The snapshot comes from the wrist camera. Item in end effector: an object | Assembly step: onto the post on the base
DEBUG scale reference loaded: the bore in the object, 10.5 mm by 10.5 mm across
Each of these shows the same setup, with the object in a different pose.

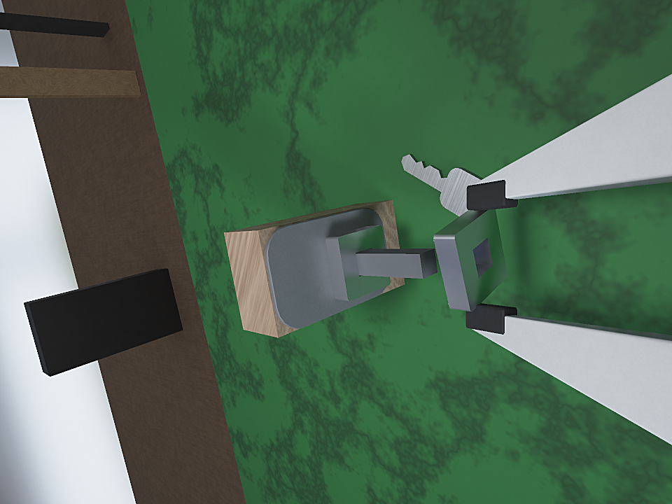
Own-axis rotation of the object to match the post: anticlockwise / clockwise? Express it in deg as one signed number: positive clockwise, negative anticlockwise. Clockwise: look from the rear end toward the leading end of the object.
11
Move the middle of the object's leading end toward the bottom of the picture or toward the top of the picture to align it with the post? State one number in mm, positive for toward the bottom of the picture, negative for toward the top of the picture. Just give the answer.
2.6
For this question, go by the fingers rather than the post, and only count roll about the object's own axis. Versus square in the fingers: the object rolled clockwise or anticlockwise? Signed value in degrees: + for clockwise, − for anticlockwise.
-25
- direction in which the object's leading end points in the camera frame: [-0.69, -0.03, 0.72]

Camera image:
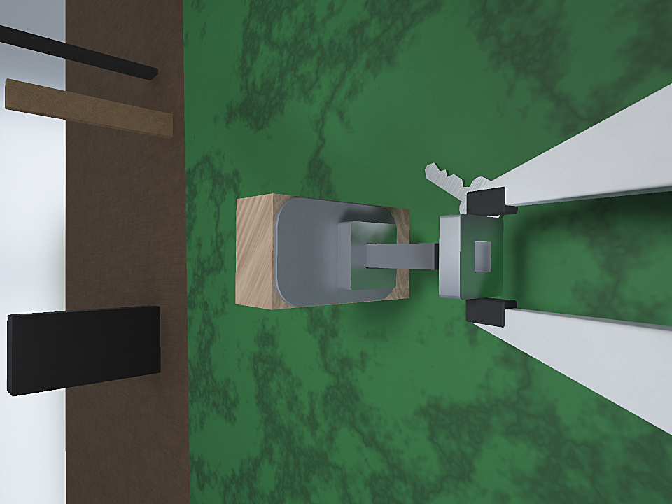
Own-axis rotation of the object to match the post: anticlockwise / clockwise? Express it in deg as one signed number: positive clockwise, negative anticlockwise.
0
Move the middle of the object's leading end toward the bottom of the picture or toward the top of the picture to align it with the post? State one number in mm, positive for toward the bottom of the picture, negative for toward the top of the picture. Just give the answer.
0.0
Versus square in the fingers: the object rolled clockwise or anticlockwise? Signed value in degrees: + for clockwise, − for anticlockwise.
0
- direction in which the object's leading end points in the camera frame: [-0.67, 0.00, 0.74]

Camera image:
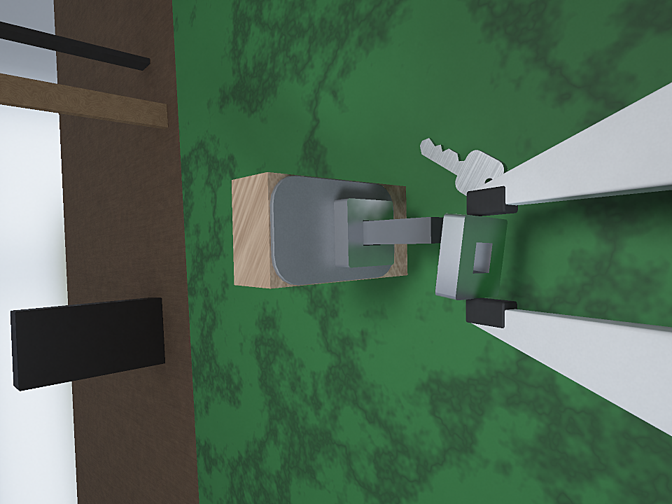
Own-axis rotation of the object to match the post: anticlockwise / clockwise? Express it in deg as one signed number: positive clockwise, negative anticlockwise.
-2
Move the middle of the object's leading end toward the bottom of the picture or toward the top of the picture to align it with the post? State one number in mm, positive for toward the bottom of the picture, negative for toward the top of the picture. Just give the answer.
-9.1
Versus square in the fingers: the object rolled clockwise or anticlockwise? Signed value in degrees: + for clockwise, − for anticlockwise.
0
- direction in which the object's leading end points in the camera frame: [-0.67, -0.12, 0.73]

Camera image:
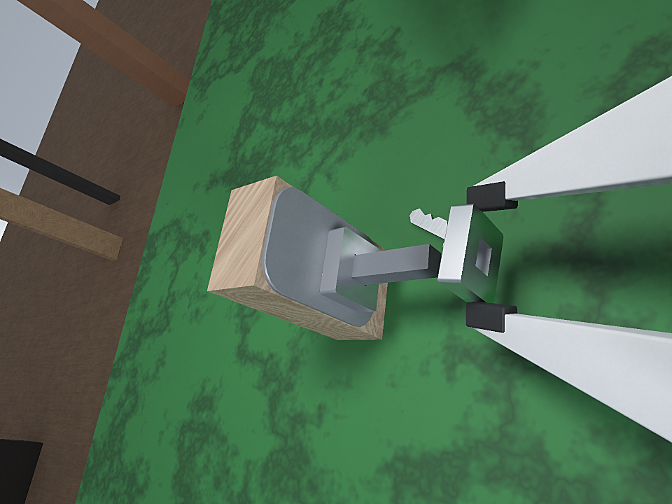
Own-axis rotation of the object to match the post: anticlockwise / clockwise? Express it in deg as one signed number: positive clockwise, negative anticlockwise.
0
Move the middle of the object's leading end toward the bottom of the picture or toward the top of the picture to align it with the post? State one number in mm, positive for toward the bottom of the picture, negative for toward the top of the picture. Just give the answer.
0.2
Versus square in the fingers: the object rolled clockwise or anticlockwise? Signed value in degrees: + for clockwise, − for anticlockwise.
21
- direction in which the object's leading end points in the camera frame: [-0.76, 0.01, 0.65]

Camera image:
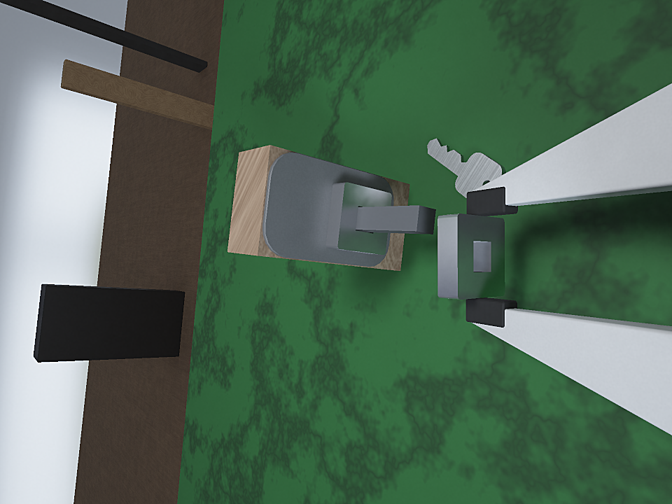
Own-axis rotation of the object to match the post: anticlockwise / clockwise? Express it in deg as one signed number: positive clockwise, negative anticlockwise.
5
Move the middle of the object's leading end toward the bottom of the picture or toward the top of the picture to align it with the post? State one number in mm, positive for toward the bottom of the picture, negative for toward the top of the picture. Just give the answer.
-12.9
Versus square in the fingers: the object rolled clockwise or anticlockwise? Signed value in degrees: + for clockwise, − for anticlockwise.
0
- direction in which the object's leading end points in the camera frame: [-0.64, 0.01, 0.77]

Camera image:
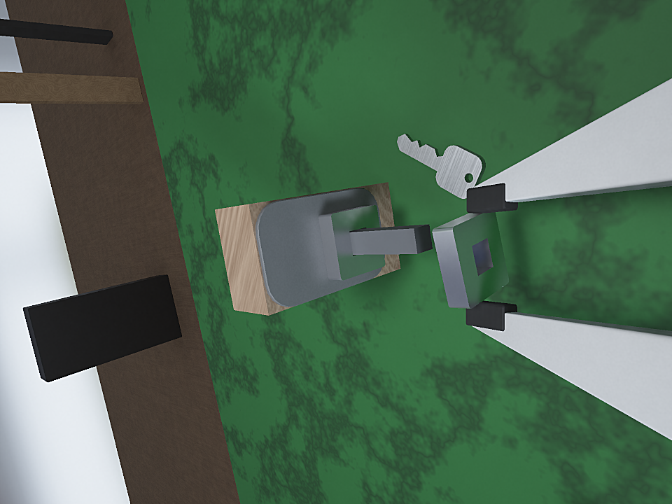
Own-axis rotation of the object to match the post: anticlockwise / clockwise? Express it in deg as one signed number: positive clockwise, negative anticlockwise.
5
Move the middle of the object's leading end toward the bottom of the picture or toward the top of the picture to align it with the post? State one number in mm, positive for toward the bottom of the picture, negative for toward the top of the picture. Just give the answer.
-7.2
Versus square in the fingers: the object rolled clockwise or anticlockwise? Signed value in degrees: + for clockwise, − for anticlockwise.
-17
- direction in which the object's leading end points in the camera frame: [-0.67, 0.06, 0.74]

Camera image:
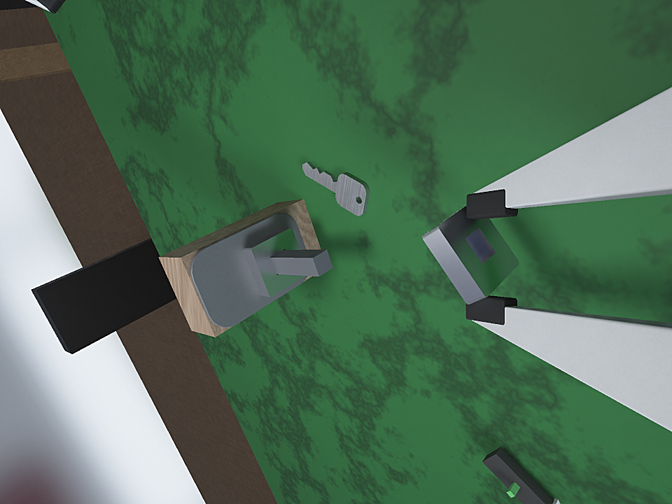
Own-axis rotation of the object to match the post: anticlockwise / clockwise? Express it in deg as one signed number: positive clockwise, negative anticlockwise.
-1
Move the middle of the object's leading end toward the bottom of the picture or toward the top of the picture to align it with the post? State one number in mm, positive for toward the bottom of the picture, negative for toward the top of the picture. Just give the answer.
4.1
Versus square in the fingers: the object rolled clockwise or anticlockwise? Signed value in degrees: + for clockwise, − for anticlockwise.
-26
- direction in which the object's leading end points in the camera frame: [-0.53, 0.40, 0.75]

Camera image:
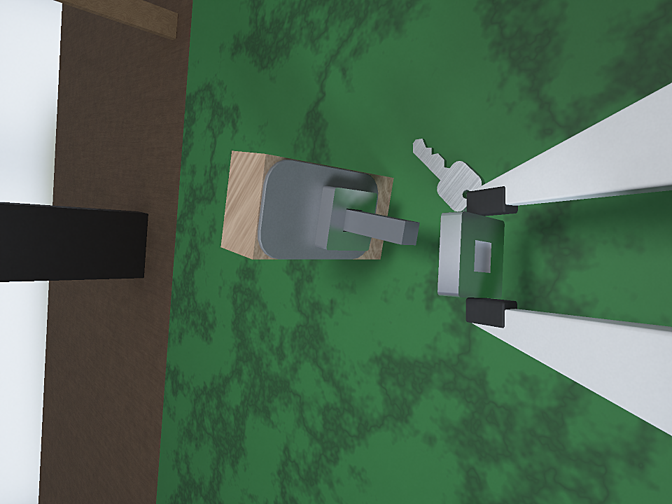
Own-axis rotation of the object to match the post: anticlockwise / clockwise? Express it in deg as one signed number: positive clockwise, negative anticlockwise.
-4
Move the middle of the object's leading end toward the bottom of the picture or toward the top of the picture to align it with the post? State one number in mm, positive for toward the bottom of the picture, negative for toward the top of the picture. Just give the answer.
-4.2
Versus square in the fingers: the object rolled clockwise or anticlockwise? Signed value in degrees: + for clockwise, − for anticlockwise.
4
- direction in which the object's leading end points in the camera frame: [-0.67, 0.00, 0.74]
